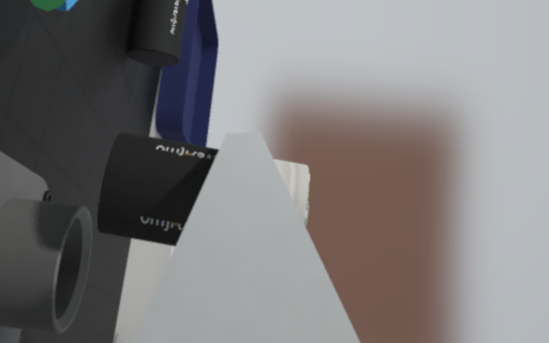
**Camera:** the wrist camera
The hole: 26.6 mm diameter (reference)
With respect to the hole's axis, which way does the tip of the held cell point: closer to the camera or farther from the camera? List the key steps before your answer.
If it were straight, the held cell would be seen about 77° from end-on
It's seen about 81° from end-on
Its tail end leans 81 - 77 = 4° farther from the camera, so its tip points closer to the camera
So: Closer
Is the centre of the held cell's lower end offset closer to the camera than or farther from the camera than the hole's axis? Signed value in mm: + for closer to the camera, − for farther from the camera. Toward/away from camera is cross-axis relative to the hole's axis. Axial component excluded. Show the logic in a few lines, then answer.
Tip at (110, 181), hole at (74, 267)
Gap along the axis ≈ 9.5 mm
Pushed straight in, it lands at (74, 177)
Its miss has a component of 15.5 px closer to the camera
Scale that way ≈ 1.01 px/mm
Offset = 15.5 / 1.01 = 15.3 mm
So: 15.3
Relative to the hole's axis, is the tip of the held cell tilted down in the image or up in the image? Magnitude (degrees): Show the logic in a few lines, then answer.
Tip at (110, 181)
50 mm back along its center line: (300, 215)
If it were straight, that would be at (303, 201)
The difference has a component of 13.1 px down in the image
At about 4.0 px/mm, that's 13.1 / 4.0 = 3.3 mm
Its tail end leans asin(3.3 / 50) = 4° that way, so its tip points up in the image
So: 4 degrees up
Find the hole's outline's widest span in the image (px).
104
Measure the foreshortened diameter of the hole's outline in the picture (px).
25
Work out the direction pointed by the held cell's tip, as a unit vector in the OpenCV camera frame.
[-0.98, -0.18, 0.01]
